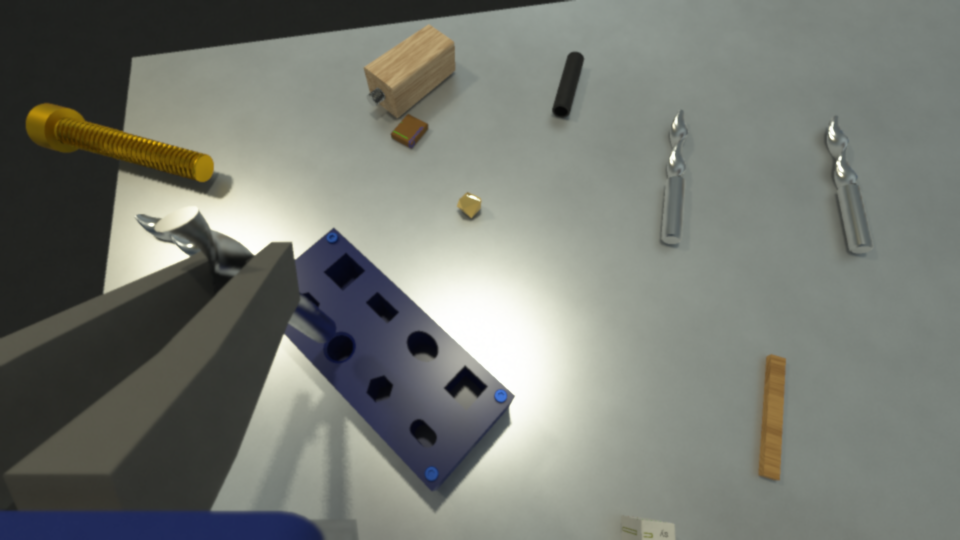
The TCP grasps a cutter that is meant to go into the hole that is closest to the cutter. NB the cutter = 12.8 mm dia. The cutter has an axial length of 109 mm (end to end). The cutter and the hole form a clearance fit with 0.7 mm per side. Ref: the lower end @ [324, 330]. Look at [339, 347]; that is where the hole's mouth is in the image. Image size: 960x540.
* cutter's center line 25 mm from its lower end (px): [302, 314]
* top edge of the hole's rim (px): [341, 334]
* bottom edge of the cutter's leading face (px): [323, 341]
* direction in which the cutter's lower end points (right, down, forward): [0.10, 0.41, 0.91]
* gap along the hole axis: 2.48 cm
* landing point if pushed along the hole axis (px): [337, 344]
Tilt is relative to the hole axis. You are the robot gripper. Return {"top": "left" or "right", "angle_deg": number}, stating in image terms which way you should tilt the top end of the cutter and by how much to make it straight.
{"top": "right", "angle_deg": 6}
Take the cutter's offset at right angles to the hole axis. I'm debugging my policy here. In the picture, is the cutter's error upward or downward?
Upward
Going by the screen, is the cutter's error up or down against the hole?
The error is up on the screen.
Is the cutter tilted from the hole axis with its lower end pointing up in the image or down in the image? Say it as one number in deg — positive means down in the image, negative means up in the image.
0
